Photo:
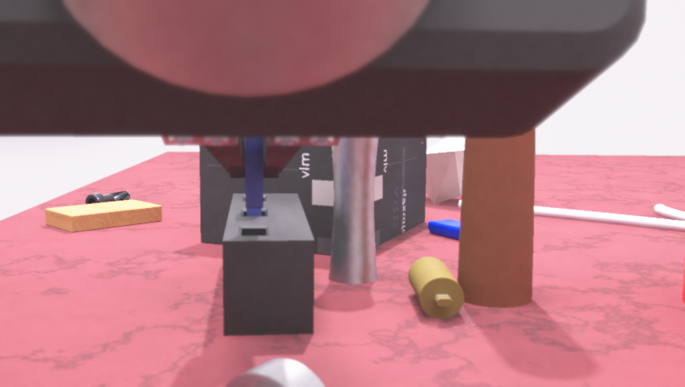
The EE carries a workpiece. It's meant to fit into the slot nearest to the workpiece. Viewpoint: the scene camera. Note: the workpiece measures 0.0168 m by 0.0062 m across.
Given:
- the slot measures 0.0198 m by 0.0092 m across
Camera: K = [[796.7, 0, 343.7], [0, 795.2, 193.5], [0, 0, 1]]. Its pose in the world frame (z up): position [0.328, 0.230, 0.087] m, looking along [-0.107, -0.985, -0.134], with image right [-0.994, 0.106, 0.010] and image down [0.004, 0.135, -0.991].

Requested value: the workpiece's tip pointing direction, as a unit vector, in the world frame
[0.00, 0.00, -1.00]
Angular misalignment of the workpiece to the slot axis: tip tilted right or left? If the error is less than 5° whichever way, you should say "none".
none
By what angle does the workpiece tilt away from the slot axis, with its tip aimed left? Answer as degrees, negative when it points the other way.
0
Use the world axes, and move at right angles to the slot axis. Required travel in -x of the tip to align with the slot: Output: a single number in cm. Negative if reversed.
-0.04
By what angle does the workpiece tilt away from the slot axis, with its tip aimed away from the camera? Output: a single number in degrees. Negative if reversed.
0
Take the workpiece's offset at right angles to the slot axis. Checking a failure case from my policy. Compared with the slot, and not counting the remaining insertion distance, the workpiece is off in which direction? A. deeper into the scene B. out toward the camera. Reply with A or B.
B
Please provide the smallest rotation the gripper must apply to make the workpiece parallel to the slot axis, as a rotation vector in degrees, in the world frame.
[0, 0, 0]
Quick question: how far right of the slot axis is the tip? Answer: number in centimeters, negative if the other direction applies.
0.04
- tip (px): [254, 205]
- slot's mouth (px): [253, 230]
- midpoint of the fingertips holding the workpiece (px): [254, 162]
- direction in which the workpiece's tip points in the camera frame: [-0.01, 0.99, 0.13]
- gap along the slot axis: 1.08 cm
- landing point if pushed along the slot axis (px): [254, 234]
